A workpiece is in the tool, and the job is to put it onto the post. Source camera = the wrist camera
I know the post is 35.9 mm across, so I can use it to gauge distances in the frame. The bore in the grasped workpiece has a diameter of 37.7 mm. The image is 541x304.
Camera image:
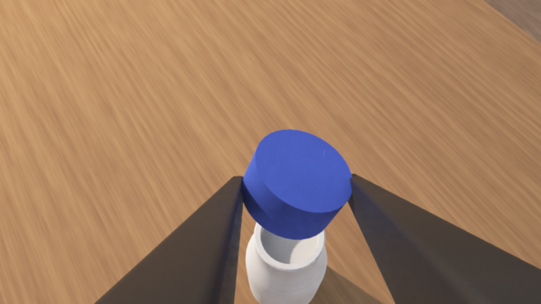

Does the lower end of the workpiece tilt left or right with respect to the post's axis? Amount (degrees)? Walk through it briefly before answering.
Lower end at x=287, y=197
20 mm back along its center line: x=305, y=168
If it were straight, that would be at x=289, y=176
The difference has a component of 14.9 px right
At about 2.61 px/mm, that's 14.9 / 2.61 = 5.7 mm
Its upper end leans asin(5.7 / 20) = 17° that way, so its lower end points left
Answer: left, 17°

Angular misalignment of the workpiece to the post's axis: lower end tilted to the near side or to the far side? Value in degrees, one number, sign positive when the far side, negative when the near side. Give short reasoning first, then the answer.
Lower end at x=287, y=197
20 mm back along its center line: x=305, y=168
If it were straight, that would be at x=289, y=176
The difference has a component of 11.7 px to the far side
At about 2.32 px/mm, that's 11.7 / 2.32 = 5.0 mm
Its upper end leans asin(5.0 / 20) = 14° that way, so its lower end points to the near side
Answer: -14

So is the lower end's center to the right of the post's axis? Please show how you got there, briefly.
Lower end at x=287, y=197, post at x=289, y=234
Gap along the axis ≈ 38.8 mm
Pushed straight on, it lands at x=283, y=227
Its miss has a component of 6.5 px left
Scale that way ≈ 2.0 px/mm
Offset = 6.5 / 2.0 = 3.2 mm
Answer: no
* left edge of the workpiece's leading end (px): x=241, y=182
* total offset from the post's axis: 4.6 mm
